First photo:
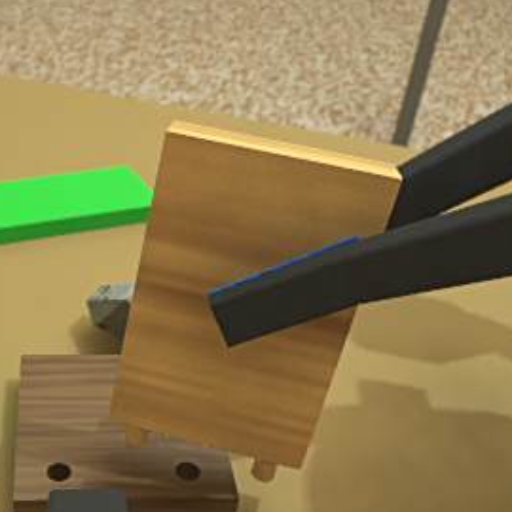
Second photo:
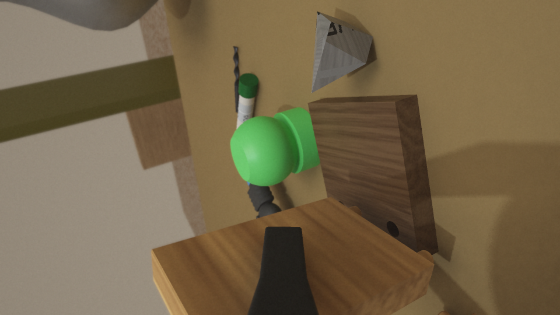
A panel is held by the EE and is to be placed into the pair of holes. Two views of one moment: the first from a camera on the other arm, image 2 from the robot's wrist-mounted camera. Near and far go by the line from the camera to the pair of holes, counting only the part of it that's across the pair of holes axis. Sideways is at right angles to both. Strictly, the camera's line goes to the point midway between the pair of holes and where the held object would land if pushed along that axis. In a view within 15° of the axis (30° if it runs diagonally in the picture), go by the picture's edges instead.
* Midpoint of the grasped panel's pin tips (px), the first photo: (196, 459)
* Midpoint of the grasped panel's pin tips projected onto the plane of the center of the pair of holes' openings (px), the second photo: (396, 229)

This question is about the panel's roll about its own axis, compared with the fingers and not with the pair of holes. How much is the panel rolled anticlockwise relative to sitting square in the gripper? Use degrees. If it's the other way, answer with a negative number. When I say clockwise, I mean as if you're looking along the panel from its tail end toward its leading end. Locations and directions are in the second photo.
-7
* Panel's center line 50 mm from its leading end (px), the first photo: (247, 273)
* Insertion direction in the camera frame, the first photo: [-0.02, 0.79, 0.61]

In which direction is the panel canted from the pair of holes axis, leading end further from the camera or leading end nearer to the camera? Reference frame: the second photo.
Further

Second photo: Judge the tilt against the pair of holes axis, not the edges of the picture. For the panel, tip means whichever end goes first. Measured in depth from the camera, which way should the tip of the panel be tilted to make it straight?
Toward the camera
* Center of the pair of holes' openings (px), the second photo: (365, 217)
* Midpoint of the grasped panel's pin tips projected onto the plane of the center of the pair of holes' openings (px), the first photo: (195, 469)
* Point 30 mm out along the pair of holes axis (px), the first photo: (130, 377)

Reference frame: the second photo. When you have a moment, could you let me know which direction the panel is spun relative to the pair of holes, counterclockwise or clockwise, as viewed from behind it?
Clockwise

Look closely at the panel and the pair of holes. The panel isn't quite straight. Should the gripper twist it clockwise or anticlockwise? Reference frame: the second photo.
anticlockwise
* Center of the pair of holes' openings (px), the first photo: (123, 471)
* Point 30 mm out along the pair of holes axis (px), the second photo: (302, 246)
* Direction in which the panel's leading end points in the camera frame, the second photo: [0.83, -0.16, 0.53]

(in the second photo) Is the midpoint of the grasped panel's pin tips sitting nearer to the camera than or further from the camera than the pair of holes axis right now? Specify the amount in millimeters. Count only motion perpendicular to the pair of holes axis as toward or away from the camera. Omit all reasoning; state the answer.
Nearer, 15.5 mm

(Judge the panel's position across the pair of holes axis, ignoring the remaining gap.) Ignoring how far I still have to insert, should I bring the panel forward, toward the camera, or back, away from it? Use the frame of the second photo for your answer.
I should bring it back.

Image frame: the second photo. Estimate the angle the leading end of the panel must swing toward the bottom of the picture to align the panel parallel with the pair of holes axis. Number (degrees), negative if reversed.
-4

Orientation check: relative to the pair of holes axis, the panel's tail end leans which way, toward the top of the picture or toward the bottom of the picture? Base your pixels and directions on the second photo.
Up
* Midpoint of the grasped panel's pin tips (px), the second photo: (389, 233)

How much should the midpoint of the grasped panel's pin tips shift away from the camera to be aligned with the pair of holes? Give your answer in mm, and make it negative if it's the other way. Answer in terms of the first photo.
-3.8

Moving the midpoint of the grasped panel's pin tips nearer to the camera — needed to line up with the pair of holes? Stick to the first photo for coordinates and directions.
Yes

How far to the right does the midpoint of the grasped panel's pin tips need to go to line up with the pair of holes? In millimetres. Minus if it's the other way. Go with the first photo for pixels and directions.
-17.6
